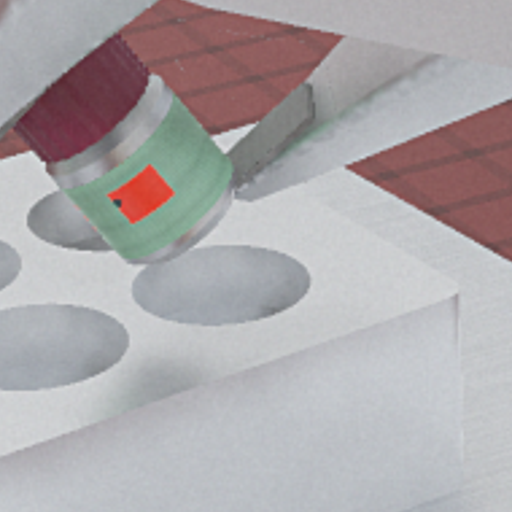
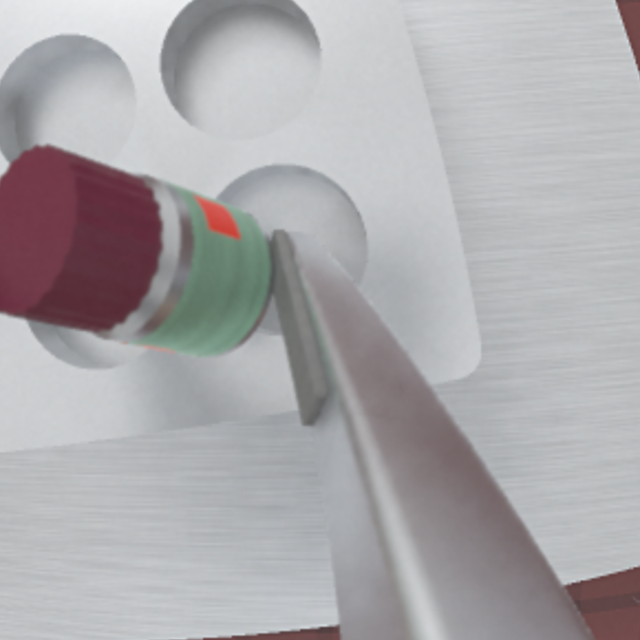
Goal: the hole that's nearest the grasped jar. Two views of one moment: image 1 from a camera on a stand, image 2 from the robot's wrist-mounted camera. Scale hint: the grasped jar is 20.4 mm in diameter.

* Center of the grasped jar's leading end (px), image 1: (187, 223)
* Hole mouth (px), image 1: (221, 284)
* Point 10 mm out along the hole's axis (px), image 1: (217, 221)
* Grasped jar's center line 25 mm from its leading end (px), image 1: (76, 93)
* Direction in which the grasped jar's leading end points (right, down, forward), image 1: [0.57, 0.70, 0.43]
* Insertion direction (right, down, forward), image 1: [0.02, 0.89, 0.45]
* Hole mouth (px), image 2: (282, 249)
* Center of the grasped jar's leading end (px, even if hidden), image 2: (225, 284)
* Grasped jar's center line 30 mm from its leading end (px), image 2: (45, 234)
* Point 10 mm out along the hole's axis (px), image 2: (274, 245)
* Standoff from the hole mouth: 13.4 mm
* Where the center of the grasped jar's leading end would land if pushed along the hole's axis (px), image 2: (240, 285)
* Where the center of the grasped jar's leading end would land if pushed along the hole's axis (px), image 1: (193, 308)

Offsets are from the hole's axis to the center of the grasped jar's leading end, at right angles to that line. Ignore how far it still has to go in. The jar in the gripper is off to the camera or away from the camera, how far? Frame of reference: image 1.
To the camera, 7.2 mm.

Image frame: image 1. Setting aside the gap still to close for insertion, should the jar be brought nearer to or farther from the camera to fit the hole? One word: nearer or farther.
farther

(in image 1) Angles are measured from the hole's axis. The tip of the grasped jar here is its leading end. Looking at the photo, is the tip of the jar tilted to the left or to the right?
To the right.

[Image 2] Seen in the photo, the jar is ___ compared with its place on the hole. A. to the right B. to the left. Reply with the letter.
B

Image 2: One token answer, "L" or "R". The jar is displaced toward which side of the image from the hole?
L
